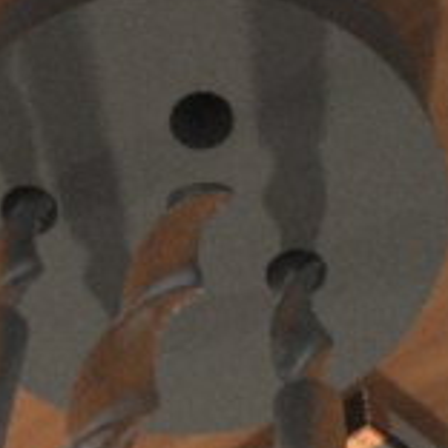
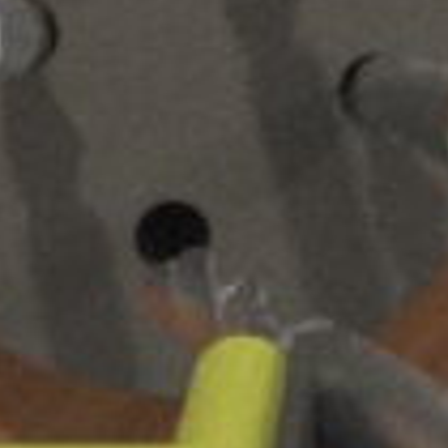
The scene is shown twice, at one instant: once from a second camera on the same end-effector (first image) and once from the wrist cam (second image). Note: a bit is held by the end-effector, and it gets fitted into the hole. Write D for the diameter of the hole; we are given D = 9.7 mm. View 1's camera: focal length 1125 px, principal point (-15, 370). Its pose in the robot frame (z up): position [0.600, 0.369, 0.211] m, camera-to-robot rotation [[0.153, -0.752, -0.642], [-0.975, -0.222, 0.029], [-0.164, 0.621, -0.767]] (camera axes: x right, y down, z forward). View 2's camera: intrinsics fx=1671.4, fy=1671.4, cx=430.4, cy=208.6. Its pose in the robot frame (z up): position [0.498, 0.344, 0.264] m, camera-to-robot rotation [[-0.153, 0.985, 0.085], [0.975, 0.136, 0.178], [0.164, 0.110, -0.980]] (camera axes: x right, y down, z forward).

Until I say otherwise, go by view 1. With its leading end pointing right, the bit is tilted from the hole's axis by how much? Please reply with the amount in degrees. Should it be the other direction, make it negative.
+10
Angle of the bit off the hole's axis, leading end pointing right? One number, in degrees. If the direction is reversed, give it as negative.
+10
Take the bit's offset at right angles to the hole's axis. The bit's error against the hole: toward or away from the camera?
Toward
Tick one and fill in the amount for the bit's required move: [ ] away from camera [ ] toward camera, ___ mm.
Away from camera, 1.4 mm
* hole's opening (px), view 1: (201, 120)
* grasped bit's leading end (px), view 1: (199, 197)
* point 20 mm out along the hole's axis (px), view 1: (199, 186)
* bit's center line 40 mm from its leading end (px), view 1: (124, 376)
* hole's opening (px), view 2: (173, 238)
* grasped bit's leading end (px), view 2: (176, 279)
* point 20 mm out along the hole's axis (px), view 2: (175, 260)
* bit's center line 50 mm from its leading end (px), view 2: (294, 363)
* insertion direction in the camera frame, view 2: [-0.16, -0.11, 0.98]
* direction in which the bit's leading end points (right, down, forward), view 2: [-0.34, -0.10, 0.93]
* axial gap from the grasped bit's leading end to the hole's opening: 25.4 mm
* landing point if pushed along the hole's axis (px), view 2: (173, 249)
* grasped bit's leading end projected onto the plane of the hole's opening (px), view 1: (202, 112)
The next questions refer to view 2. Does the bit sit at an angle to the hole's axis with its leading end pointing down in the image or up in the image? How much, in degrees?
0 deg
